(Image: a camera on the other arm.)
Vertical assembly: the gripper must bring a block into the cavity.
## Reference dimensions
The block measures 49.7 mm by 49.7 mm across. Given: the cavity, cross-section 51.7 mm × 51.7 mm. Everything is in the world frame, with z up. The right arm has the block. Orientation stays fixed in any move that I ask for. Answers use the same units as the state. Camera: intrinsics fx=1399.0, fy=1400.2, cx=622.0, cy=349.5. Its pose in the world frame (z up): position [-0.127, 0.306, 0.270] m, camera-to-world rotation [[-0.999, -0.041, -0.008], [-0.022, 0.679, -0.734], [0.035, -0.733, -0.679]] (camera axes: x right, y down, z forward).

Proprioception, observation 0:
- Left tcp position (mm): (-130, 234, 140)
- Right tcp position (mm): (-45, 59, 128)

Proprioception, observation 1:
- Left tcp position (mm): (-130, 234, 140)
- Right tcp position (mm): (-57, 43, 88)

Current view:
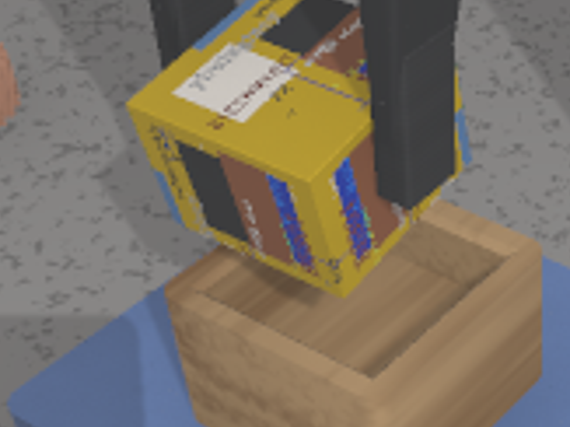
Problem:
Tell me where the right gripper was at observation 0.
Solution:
(-45, 59, 128)
